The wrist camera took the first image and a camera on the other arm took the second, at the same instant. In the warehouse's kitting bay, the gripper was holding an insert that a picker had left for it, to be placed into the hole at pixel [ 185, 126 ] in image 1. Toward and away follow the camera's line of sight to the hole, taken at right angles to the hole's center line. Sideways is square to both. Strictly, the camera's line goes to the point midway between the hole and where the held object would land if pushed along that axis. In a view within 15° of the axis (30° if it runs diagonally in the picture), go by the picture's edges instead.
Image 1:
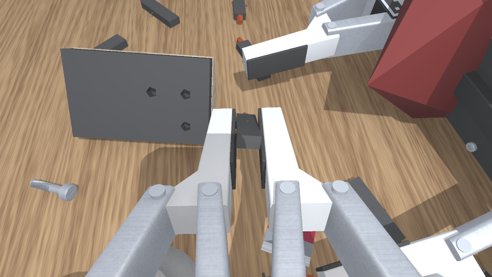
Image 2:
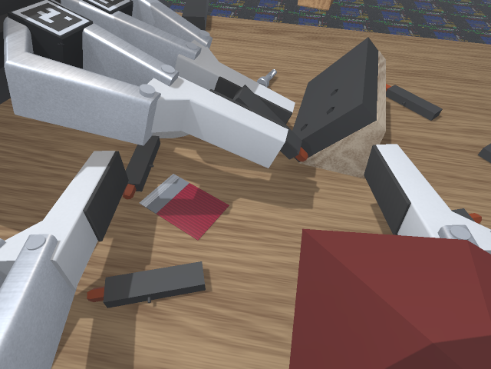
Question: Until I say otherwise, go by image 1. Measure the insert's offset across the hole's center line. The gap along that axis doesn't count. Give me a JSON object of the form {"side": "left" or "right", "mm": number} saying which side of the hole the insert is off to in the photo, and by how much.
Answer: {"side": "right", "mm": 25.2}

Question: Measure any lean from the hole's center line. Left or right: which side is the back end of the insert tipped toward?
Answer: Right

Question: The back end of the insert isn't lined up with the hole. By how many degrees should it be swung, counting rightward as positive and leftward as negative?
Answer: -2°

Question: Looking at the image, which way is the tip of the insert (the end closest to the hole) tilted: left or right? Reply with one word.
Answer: left

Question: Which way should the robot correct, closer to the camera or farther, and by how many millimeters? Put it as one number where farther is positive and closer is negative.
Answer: +16.4 mm

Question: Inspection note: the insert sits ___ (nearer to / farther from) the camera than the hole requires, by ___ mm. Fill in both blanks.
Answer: Nearer to, 16.4 mm
